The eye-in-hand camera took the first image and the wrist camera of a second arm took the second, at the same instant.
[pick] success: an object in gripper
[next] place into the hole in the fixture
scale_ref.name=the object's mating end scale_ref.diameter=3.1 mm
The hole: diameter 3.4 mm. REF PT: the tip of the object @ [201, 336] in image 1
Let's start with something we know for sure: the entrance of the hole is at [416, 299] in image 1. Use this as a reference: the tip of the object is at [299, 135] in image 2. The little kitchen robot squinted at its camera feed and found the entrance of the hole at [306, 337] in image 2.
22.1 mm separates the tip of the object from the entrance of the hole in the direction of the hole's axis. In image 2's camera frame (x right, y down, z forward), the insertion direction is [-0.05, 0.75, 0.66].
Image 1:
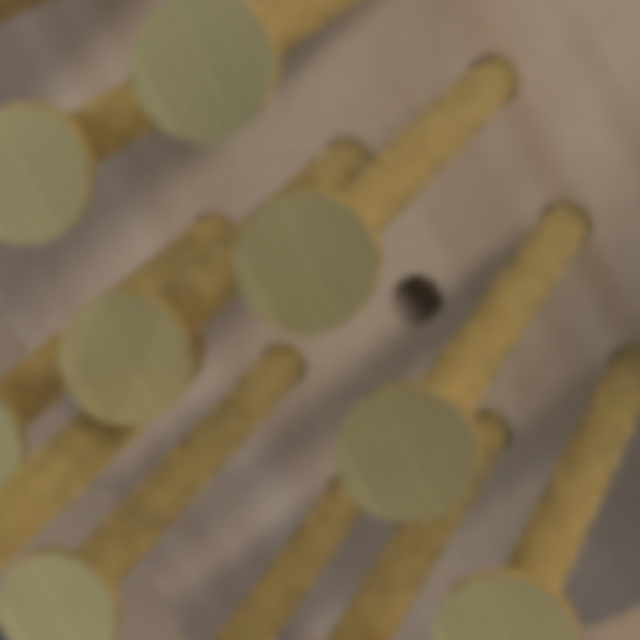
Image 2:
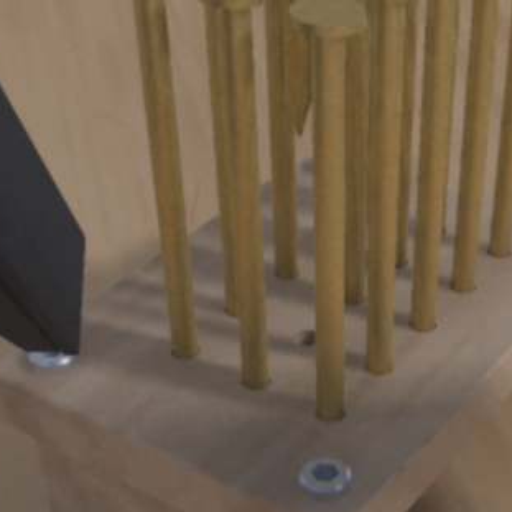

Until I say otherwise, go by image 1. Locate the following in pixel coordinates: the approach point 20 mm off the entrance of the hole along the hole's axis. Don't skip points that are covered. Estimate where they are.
[343, 389]
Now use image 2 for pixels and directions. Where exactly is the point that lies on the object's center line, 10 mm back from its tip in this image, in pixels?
[297, 50]
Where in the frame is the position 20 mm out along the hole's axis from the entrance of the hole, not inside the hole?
[303, 190]
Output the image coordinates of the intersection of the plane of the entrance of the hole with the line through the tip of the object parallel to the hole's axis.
[303, 297]
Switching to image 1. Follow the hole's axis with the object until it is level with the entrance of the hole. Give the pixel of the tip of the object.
[297, 245]
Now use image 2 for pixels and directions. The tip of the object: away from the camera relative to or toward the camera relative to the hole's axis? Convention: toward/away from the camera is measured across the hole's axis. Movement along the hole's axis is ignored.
Away
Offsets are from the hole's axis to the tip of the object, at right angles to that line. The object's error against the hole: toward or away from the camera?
Away
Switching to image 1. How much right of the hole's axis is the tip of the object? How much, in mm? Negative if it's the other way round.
-8.4
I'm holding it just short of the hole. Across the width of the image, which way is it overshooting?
To the left.
